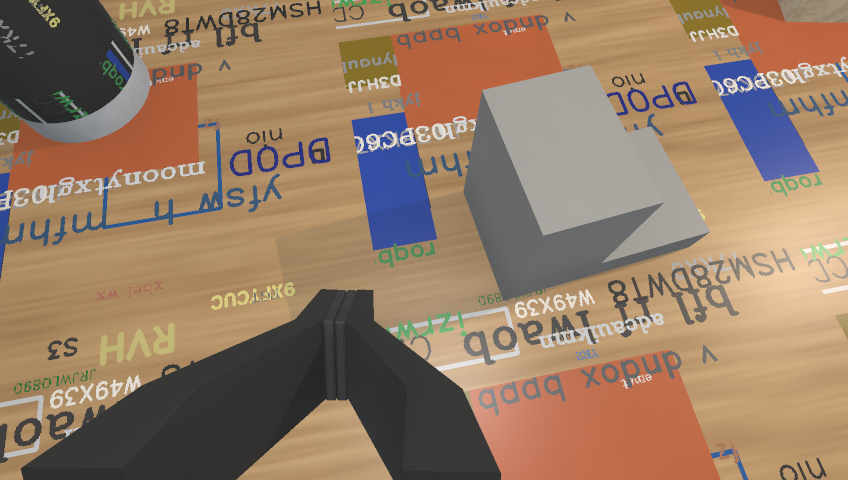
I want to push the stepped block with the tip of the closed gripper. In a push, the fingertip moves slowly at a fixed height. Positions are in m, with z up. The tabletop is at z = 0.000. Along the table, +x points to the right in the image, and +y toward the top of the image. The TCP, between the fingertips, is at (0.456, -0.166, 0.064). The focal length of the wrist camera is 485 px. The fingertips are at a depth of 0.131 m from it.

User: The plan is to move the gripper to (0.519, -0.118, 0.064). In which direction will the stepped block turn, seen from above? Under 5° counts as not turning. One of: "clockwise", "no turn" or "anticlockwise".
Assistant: no turn

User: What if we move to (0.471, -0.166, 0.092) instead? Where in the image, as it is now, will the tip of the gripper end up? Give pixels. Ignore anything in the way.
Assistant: (402, 296)

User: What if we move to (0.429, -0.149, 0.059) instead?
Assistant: (260, 270)

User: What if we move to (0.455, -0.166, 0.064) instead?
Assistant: (346, 324)
